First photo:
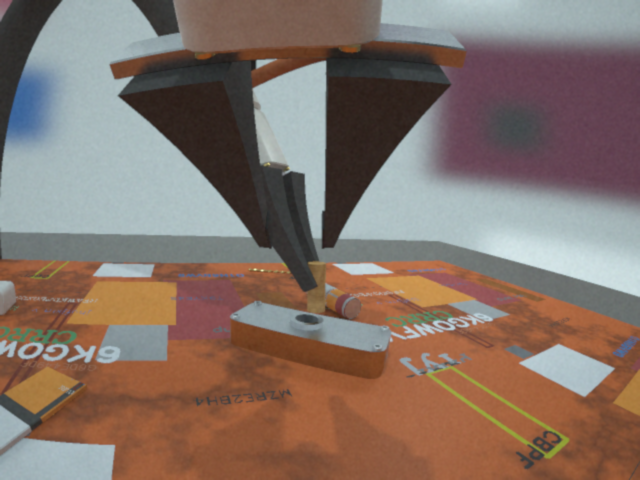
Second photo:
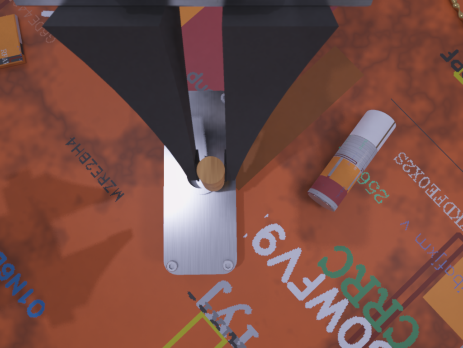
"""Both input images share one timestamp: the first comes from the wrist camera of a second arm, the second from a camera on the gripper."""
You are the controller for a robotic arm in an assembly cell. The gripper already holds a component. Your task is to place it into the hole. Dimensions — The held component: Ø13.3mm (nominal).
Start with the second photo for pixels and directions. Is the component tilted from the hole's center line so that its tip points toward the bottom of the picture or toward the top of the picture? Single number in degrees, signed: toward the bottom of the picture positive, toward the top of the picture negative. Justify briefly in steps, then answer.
Tip at [213, 180]
30 mm back along its center line: [211, 171]
If it were straight, that would be at [209, 176]
The difference has a component of 5.0 px toward the top of the picture
At about 2.03 px/mm, that's 5.0 / 2.03 = 2.5 mm
Its back end leans asin(2.5 / 30) = 5° that way, so its tip points toward the bottom of the picture
So: 5

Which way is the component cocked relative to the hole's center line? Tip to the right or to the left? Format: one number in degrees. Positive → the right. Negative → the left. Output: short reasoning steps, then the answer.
Tip at [213, 180]
30 mm back along its center line: [211, 171]
If it were straight, that would be at [209, 176]
The difference has a component of 1.8 px to the right
At about 2.03 px/mm, that's 1.8 / 2.03 = 0.9 mm
Its back end leans asin(0.9 / 30) = 2° that way, so its tip points to the left
So: -2

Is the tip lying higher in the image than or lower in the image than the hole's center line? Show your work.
Tip at [213, 180], hole at [200, 174]
Gap along the axis ≈ 4.6 mm
Pushed straight in, it lands at [213, 180]
Its miss has a component of 6.3 px toward the bottom of the picture
Scale that way ≈ 1.62 px/mm
Offset = 6.3 / 1.62 = 3.9 mm
So: lower
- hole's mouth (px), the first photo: [306, 318]
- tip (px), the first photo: [316, 310]
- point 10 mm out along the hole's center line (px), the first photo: [307, 305]
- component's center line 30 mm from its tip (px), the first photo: [316, 270]
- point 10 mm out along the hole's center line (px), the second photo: [198, 173]
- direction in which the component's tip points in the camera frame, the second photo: [-0.03, 0.16, 0.99]
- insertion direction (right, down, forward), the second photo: [0.00, 0.08, 1.00]
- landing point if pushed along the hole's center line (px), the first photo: [315, 315]
